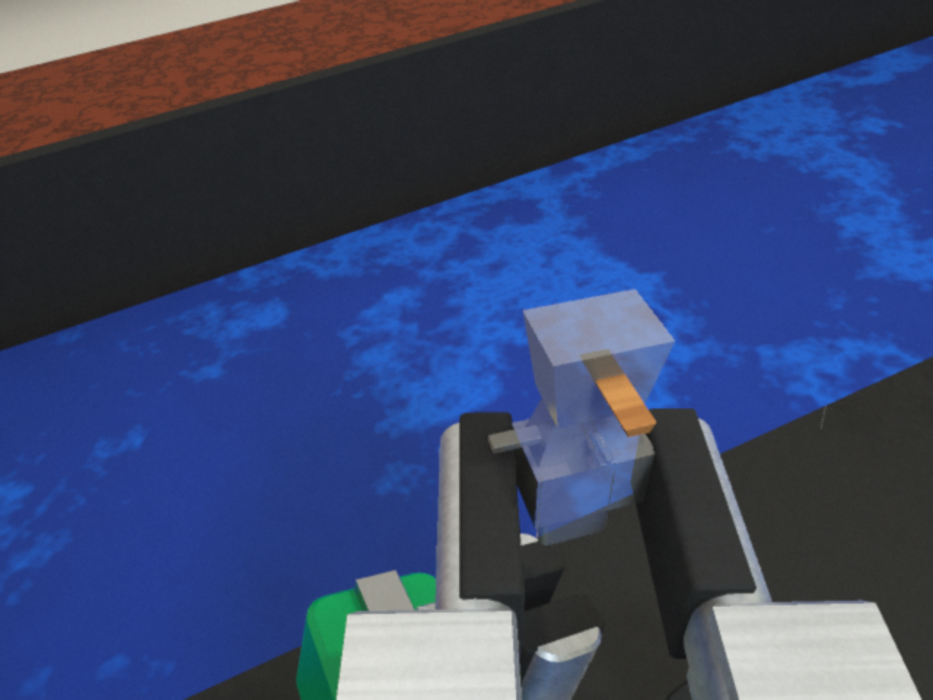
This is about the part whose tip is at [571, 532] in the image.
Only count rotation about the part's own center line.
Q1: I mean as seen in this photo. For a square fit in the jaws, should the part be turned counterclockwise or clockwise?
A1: Clockwise
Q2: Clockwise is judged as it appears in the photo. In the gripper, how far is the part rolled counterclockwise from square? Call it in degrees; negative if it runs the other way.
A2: 15
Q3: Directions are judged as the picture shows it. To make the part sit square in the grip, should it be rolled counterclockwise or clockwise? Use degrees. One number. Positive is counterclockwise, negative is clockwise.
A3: -15
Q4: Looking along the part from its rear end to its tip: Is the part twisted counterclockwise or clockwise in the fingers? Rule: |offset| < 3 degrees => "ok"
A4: Counterclockwise
